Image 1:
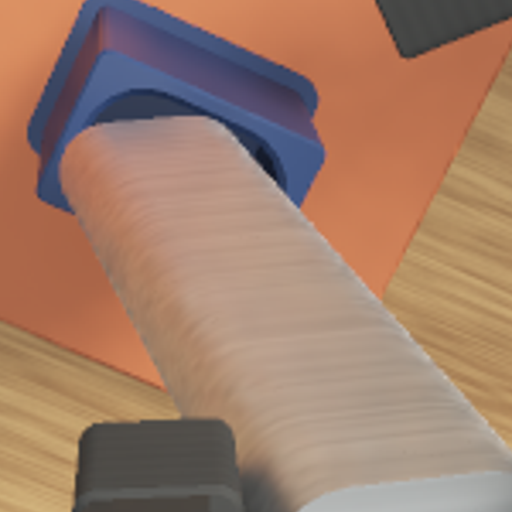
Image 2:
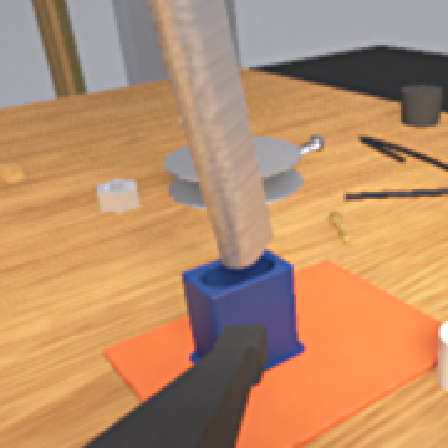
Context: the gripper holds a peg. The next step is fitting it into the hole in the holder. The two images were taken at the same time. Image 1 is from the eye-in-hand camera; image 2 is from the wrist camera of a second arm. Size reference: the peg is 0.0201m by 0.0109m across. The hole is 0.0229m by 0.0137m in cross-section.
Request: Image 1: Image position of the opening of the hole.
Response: (180, 173)
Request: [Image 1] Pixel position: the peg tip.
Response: (150, 167)
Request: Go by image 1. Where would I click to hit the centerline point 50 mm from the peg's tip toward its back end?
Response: (251, 313)
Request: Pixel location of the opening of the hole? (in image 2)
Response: (237, 268)
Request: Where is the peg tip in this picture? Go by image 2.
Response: (248, 247)
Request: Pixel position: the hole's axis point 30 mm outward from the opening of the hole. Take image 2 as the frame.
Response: (225, 169)
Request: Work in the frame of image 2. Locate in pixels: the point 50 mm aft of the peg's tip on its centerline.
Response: (205, 74)
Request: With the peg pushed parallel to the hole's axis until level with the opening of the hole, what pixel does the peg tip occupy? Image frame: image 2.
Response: (250, 264)
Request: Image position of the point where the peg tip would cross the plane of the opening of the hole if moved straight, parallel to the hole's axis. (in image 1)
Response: (148, 156)
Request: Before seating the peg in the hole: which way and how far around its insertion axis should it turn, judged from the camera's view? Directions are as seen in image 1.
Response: clockwise 28°
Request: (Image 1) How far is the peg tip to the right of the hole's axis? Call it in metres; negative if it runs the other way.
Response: -0.0036
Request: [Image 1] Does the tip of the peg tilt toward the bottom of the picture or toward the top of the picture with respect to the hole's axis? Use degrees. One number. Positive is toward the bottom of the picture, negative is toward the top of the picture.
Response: -1
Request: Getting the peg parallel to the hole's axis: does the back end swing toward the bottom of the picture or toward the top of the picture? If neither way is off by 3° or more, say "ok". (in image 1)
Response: ok
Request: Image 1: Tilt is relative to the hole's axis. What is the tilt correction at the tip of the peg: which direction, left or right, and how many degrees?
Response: Right, 9°
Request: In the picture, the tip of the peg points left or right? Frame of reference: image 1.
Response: left
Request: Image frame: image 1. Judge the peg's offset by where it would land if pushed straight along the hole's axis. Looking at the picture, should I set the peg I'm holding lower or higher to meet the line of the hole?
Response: lower
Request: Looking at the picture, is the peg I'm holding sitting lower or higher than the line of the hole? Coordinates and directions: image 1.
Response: higher
